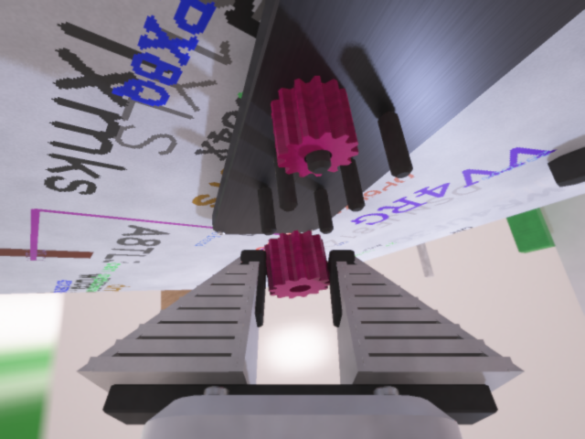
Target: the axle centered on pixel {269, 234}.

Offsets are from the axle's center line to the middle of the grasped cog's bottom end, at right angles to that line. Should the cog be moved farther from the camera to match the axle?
Yes

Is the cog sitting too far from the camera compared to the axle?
No

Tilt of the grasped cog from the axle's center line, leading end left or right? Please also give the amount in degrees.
left, 1 degree

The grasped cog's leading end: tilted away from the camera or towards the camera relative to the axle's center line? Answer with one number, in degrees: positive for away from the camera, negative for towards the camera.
10

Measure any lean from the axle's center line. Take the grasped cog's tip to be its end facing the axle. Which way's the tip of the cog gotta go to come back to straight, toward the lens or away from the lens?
Toward

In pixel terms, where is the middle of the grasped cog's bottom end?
[293, 244]

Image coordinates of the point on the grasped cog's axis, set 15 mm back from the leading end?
[299, 284]

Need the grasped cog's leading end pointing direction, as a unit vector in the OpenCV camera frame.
[-0.14, -0.86, 0.49]

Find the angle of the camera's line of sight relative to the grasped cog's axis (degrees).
65 degrees

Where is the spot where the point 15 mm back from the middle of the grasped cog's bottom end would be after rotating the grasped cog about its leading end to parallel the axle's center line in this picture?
[299, 286]

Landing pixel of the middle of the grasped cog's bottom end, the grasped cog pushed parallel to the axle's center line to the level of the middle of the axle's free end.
[290, 222]
